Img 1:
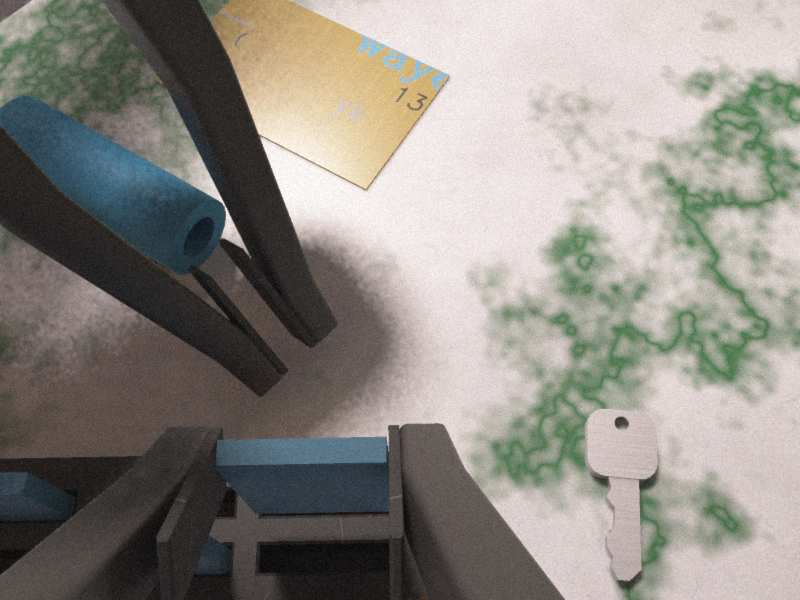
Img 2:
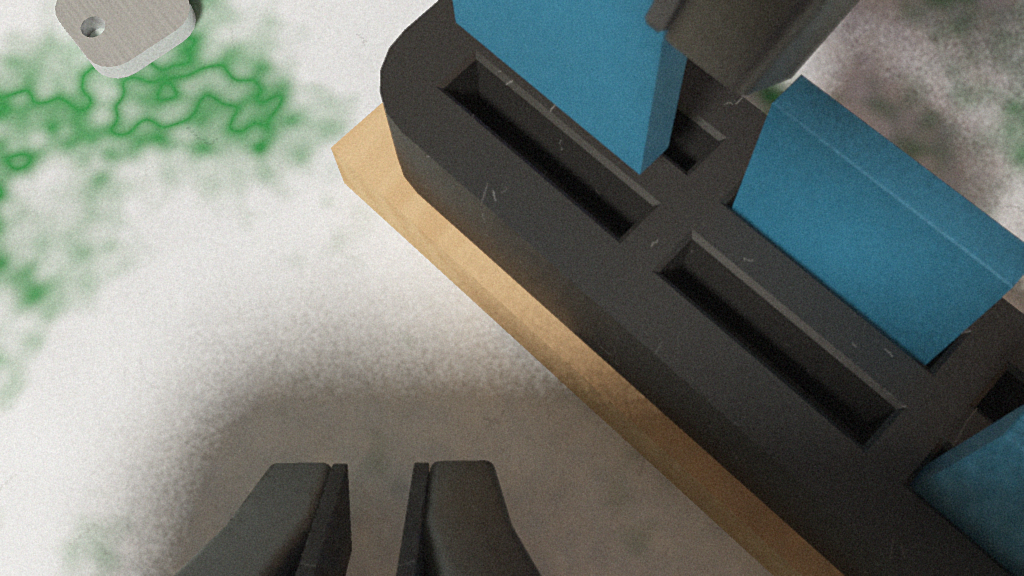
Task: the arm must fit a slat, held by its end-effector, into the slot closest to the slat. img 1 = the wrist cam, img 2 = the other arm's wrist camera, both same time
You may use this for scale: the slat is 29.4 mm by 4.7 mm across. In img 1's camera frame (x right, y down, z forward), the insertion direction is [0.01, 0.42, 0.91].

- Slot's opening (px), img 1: (328, 501)
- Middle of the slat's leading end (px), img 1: (323, 501)
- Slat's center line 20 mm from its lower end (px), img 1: (313, 479)
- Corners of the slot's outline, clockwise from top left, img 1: (262, 489), (395, 486), (395, 513), (261, 515)
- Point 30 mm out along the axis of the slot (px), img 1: (315, 471)
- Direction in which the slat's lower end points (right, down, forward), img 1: [0.01, 0.44, 0.90]
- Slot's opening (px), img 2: (545, 143)
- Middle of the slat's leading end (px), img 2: (559, 83)
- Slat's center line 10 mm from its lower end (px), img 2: (559, 36)
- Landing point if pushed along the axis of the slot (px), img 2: (558, 131)
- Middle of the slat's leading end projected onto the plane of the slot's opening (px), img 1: (328, 511)
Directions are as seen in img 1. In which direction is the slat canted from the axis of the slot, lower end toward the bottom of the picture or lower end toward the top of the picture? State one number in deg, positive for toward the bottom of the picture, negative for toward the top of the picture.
1
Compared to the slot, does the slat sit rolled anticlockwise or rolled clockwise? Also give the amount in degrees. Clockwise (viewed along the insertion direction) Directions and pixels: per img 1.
0°
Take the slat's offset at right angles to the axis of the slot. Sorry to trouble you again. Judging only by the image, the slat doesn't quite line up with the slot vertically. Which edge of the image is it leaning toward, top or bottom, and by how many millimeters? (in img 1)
Bottom, 2.3 mm
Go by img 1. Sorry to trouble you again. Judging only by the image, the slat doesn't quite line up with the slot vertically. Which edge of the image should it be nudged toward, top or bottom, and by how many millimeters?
Top, 2.3 mm
